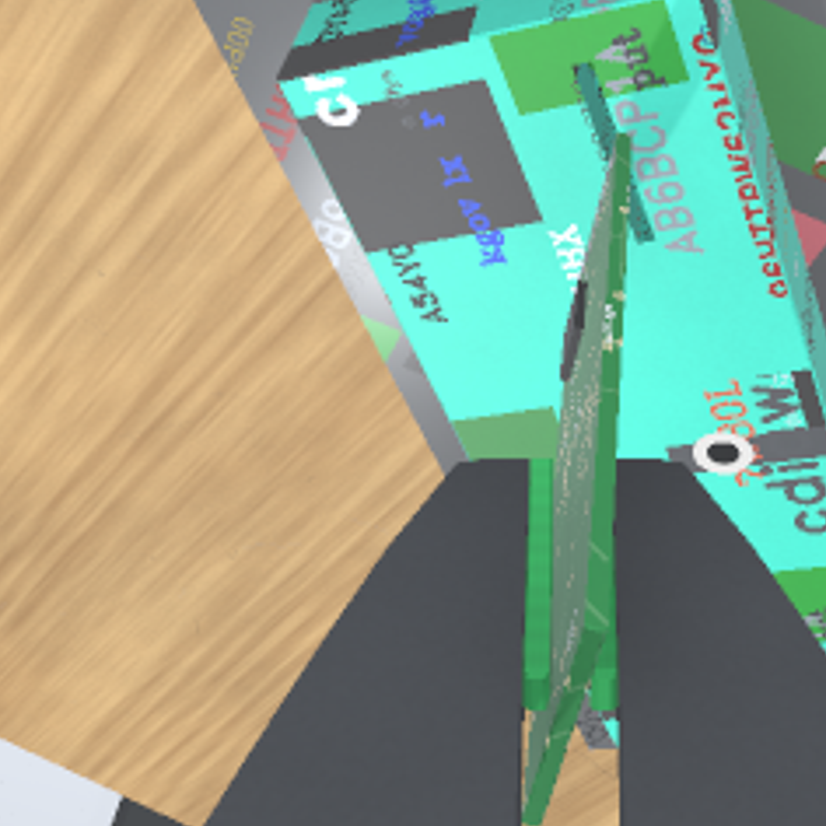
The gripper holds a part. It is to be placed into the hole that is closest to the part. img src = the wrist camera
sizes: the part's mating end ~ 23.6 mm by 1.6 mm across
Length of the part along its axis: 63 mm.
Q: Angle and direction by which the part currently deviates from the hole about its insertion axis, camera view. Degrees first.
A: 29.1° clockwise
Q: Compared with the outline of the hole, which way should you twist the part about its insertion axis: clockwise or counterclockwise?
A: Twist it counterclockwise.
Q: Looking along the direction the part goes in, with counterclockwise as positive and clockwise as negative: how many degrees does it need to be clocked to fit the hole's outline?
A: 29.1°
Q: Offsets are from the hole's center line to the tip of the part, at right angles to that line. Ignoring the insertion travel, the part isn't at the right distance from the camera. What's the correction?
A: Bring it closer to the camera.
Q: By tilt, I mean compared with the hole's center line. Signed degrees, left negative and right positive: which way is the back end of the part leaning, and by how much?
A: +2.5°
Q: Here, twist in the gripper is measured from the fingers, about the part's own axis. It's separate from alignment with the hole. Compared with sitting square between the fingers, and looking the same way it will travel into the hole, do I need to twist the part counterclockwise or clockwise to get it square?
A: counterclockwise
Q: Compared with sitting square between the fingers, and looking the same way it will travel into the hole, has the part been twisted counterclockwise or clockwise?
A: clockwise
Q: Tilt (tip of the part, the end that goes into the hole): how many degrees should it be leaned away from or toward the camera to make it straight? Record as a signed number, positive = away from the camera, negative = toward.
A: -3.9°
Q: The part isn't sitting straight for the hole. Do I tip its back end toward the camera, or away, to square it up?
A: Away
